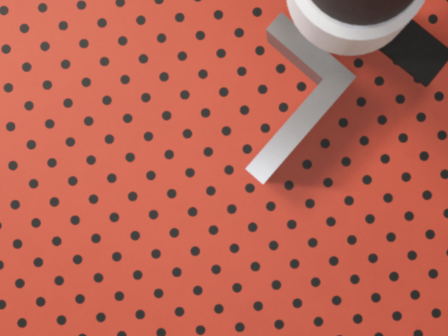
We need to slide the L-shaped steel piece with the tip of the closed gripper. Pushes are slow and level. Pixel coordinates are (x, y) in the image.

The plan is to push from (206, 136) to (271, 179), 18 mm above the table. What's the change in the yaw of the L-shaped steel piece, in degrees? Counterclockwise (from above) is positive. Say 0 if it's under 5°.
19
